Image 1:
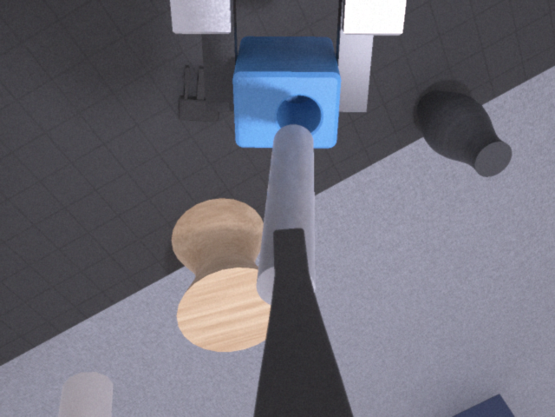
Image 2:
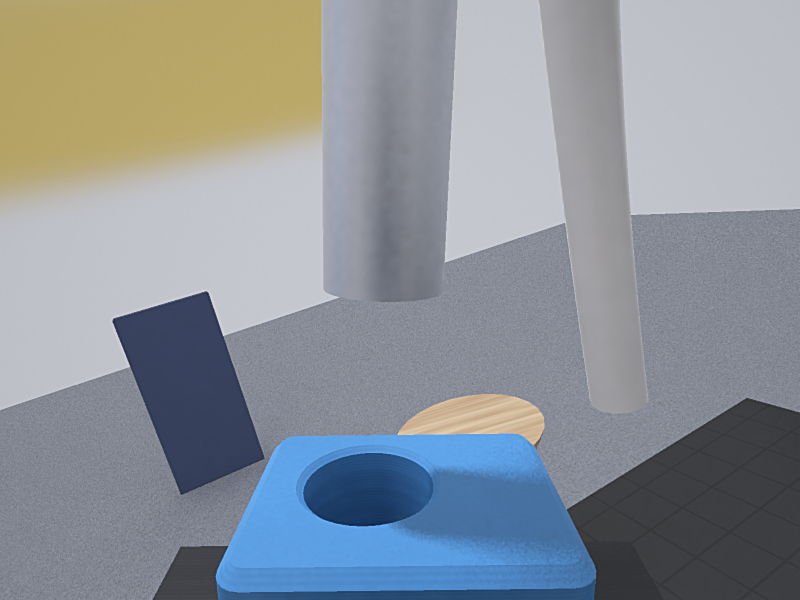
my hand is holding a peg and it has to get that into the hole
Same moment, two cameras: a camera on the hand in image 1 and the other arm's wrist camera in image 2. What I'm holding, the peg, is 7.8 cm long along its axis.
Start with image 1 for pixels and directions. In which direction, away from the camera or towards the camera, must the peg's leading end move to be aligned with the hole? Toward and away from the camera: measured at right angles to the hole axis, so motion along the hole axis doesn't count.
away

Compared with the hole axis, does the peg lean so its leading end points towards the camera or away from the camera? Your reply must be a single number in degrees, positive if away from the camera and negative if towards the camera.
0

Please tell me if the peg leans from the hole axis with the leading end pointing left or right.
right

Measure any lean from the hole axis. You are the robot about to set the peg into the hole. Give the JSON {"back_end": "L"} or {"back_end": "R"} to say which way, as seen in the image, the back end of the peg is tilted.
{"back_end": "L"}
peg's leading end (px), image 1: (293, 142)
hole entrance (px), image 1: (298, 117)
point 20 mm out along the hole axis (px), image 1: (300, 139)
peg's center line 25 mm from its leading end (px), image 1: (291, 177)
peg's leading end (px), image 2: (383, 288)
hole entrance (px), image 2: (368, 480)
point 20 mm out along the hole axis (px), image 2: (364, 350)
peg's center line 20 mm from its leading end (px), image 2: (387, 121)
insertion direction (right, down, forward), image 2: [0.01, 0.97, 0.24]
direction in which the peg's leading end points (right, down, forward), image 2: [-0.03, 0.97, 0.24]
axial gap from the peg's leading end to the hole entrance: 29.2 mm
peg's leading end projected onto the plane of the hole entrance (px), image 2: (387, 492)
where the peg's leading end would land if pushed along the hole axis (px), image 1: (292, 110)
